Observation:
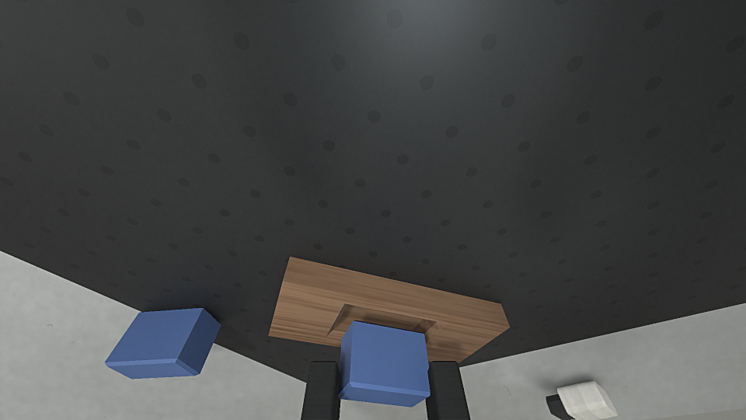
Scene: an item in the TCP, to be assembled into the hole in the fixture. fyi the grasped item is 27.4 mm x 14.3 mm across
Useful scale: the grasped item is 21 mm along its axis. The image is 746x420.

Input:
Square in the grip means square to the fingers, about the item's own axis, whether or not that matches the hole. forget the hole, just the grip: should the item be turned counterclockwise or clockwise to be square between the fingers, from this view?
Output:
counterclockwise
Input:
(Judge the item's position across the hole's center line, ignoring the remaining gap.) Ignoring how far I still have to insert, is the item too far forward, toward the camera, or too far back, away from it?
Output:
It's too far back.
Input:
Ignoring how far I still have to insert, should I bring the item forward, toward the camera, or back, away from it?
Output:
I should bring it forward.
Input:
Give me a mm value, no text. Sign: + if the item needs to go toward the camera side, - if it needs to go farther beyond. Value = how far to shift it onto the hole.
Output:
2.1
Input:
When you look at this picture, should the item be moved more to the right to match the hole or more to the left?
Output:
right
